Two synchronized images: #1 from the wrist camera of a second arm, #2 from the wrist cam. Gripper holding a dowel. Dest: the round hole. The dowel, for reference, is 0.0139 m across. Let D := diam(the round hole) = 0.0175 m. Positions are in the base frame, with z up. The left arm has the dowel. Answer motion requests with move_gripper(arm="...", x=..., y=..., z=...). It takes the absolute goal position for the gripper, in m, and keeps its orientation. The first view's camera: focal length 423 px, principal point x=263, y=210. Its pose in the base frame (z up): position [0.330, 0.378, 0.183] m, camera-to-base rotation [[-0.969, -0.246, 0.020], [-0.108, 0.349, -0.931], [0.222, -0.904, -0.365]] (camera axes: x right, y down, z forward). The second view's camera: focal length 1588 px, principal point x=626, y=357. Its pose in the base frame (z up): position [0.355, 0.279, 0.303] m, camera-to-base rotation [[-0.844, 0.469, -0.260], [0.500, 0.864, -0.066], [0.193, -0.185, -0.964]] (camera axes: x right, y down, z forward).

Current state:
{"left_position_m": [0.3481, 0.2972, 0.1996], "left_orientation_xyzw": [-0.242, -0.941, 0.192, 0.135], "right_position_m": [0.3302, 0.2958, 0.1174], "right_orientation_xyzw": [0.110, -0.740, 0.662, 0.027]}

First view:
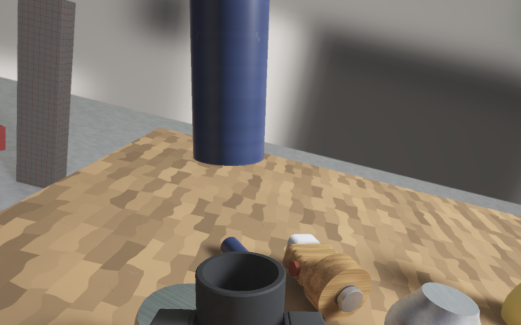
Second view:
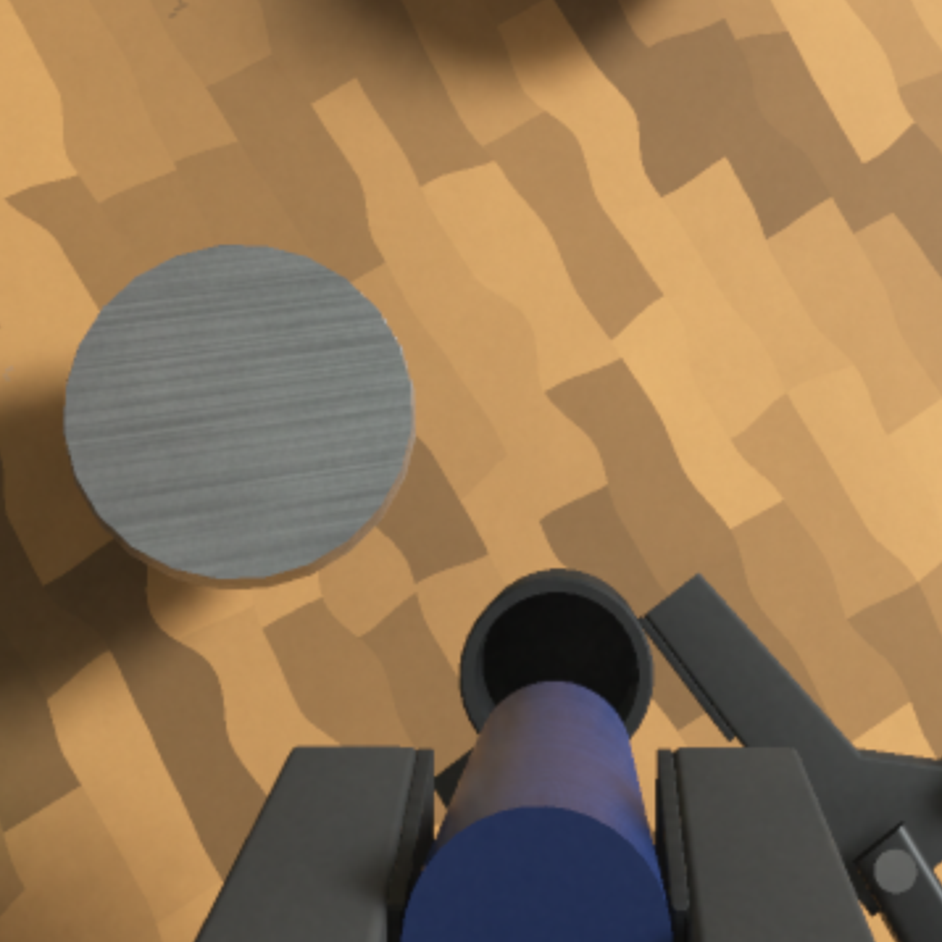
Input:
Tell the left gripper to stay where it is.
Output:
move_gripper(arm="left", x=0.3481, y=0.2972, z=0.1996)
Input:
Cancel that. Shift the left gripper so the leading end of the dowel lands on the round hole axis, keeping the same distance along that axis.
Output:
move_gripper(arm="left", x=0.3459, y=0.2932, z=0.2000)
